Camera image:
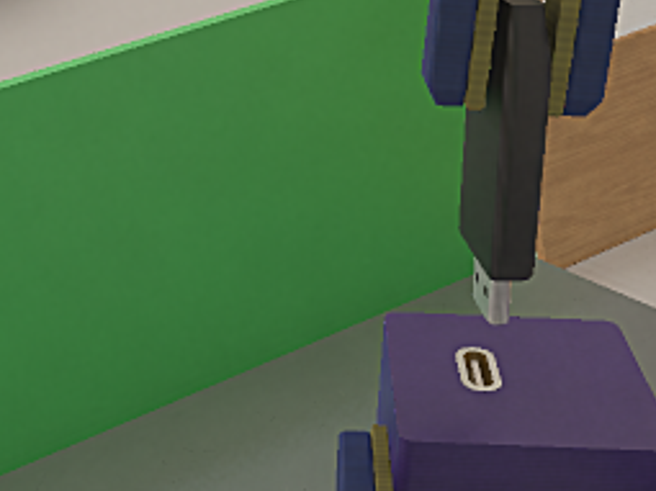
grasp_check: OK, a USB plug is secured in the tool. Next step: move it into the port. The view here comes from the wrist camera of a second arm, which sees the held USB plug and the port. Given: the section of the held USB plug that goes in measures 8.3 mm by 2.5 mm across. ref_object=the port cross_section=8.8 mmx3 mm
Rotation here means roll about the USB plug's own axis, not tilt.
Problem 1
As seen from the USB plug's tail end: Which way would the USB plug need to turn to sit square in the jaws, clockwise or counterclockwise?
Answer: clockwise
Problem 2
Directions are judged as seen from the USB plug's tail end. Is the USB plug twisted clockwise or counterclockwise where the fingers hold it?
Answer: counterclockwise
